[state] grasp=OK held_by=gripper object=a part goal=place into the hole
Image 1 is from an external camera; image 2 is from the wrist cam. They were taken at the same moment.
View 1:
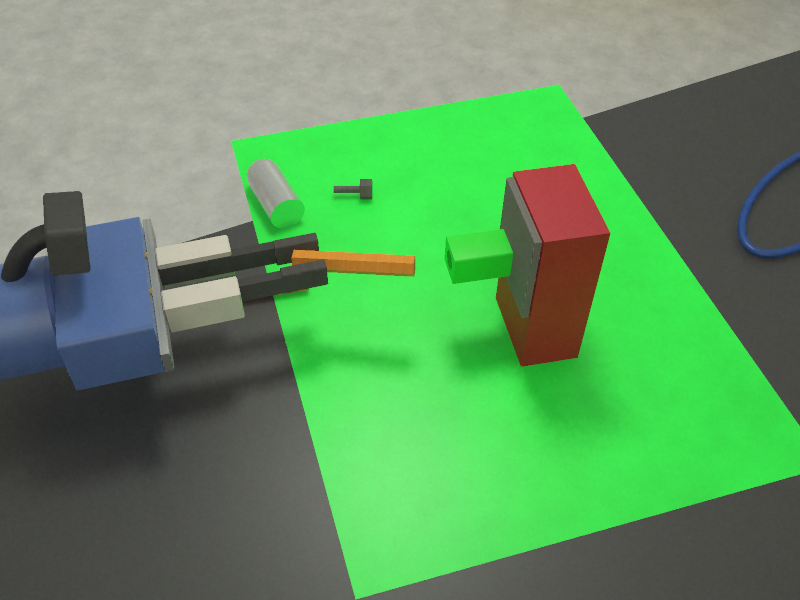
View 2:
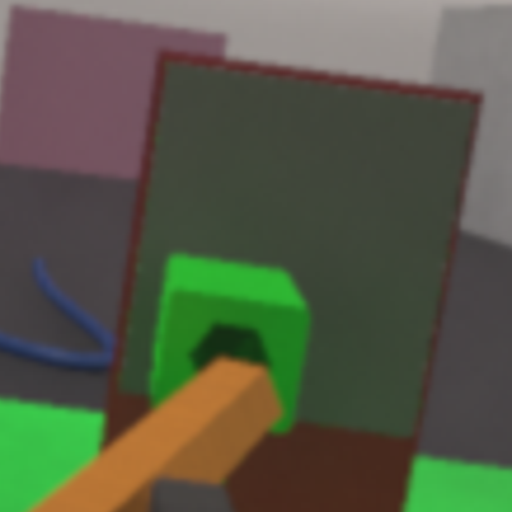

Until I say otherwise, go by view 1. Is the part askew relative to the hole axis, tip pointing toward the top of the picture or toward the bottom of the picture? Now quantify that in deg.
11° down
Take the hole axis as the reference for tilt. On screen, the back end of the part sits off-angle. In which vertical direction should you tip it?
Down
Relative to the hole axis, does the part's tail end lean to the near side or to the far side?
far side
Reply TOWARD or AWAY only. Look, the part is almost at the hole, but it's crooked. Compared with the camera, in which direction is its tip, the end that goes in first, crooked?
TOWARD
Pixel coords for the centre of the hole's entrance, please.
(449, 260)
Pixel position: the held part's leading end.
(414, 266)
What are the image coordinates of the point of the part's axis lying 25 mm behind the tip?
(378, 264)
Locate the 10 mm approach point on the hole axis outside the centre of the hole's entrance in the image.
(435, 262)
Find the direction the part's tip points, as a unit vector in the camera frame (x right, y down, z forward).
[0.99, 0.06, -0.11]
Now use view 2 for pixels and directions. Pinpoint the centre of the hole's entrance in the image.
(230, 360)
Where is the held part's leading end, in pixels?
(236, 401)
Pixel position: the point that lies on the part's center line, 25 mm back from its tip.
(190, 446)
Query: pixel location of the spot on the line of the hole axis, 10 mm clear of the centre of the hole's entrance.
(233, 374)
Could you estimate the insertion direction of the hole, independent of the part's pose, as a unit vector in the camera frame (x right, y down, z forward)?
[0.12, -0.14, 0.98]
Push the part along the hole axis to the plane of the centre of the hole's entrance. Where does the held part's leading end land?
(229, 366)
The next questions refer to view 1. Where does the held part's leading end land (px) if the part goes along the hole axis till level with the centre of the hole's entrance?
(449, 261)
